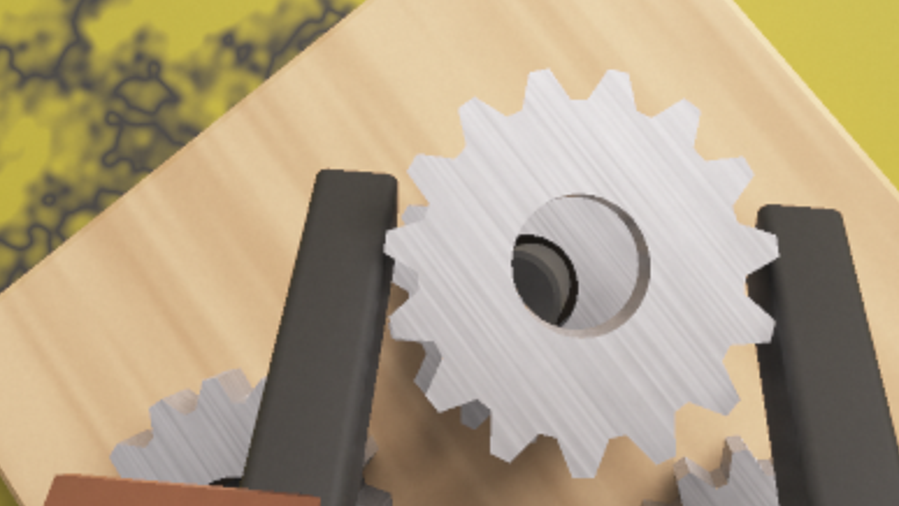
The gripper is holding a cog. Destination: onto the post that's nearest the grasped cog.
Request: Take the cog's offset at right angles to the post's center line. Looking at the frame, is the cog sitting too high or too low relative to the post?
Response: Too high

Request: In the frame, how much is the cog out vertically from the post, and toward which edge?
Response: 3.7 mm, toward the top edge

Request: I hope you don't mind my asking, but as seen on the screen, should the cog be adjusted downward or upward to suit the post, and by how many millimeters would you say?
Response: Downward, 3.7 mm

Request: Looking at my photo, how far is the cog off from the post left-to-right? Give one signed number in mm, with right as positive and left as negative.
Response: +6.1 mm

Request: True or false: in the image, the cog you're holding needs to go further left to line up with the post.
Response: True

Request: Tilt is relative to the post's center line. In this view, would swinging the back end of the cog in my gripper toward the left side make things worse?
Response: No

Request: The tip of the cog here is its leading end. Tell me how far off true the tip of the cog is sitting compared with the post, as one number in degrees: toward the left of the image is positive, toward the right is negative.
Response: 4°

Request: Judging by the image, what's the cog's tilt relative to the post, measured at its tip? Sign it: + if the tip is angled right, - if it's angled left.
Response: -4°
